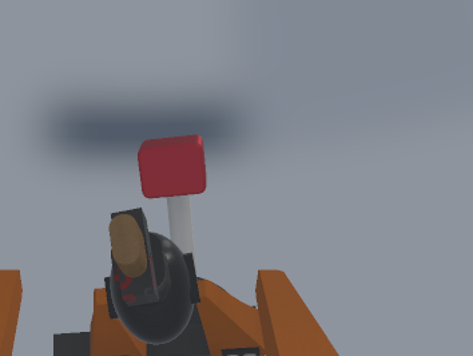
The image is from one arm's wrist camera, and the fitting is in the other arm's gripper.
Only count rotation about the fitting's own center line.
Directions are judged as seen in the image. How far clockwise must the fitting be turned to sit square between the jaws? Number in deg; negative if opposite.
5.9

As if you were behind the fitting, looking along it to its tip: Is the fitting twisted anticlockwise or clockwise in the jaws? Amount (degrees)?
5.9 degrees clockwise

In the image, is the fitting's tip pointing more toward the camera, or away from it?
Toward
